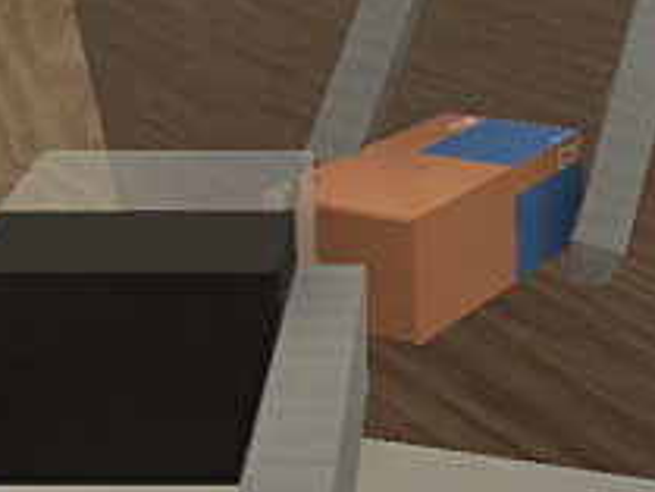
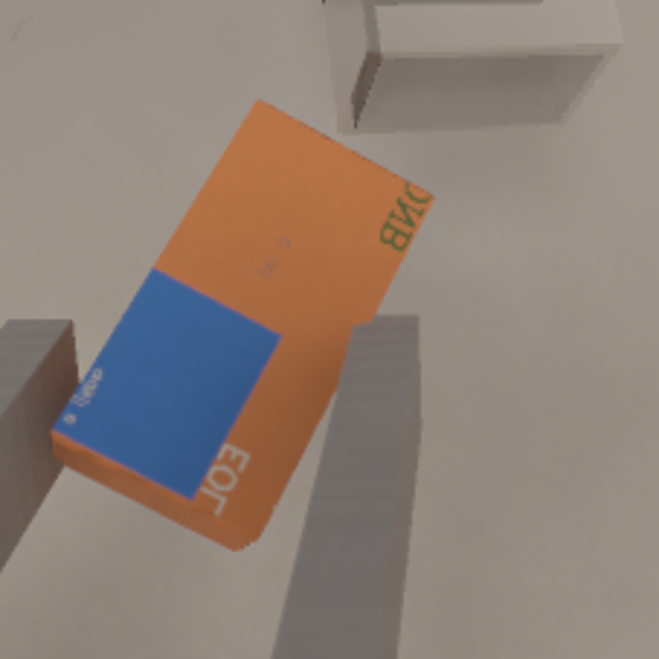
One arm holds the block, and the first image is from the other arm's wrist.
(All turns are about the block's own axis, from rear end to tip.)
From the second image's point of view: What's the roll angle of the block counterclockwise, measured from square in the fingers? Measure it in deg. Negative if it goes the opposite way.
-19
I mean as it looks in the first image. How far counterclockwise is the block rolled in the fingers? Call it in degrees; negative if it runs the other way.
19
